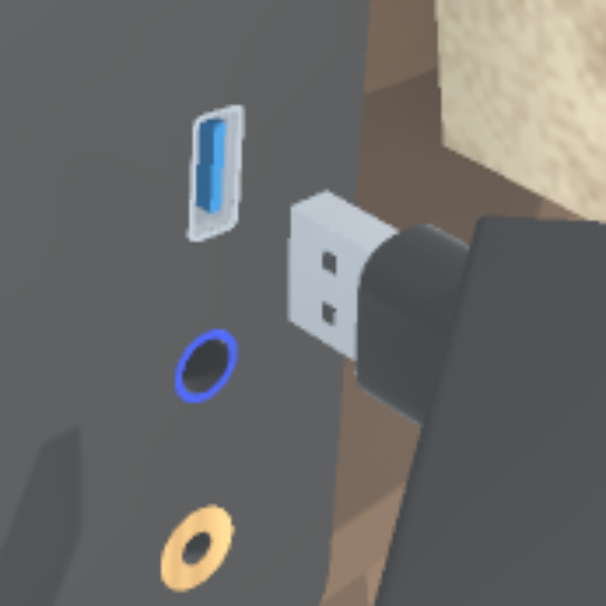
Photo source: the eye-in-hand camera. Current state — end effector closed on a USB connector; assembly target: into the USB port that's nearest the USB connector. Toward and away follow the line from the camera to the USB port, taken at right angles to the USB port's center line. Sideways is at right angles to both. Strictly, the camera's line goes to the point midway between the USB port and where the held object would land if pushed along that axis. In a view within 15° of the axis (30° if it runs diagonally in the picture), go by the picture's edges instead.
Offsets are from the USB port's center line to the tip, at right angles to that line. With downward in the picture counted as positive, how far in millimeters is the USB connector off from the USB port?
+2.3 mm
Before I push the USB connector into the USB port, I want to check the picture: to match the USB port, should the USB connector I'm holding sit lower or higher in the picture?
higher
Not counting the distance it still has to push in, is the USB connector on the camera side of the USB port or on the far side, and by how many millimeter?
On the camera side, 3.7 mm.
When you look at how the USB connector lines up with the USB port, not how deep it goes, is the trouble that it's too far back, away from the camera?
No
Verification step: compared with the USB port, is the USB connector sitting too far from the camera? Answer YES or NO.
NO
